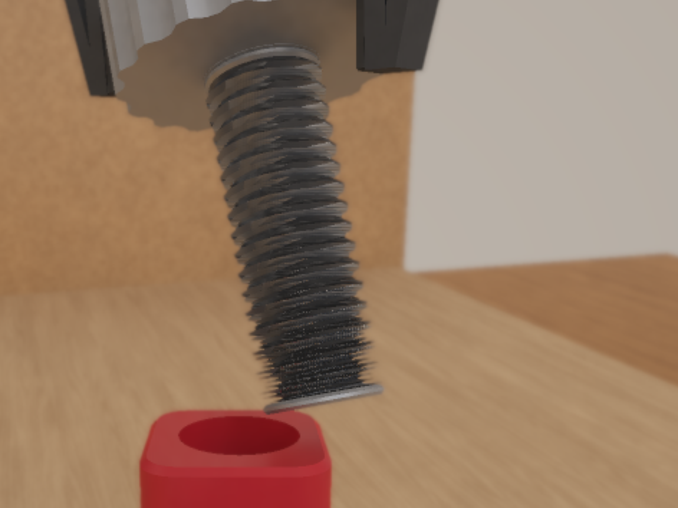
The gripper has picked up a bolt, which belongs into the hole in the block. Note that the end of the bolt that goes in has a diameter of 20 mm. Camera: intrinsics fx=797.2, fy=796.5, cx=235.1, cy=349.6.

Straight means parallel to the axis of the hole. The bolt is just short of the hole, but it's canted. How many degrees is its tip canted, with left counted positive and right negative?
-11°
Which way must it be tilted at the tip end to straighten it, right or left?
left
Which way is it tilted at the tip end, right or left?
right
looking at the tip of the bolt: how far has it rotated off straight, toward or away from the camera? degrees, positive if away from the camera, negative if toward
-17°
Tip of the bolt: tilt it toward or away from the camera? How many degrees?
Away, 17°
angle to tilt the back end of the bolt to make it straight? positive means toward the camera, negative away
+17°
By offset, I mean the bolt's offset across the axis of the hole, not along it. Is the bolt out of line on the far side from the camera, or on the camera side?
On the camera side, 5 mm.
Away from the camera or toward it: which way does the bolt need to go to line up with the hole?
away
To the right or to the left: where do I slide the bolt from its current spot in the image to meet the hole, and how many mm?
To the left, 14 mm
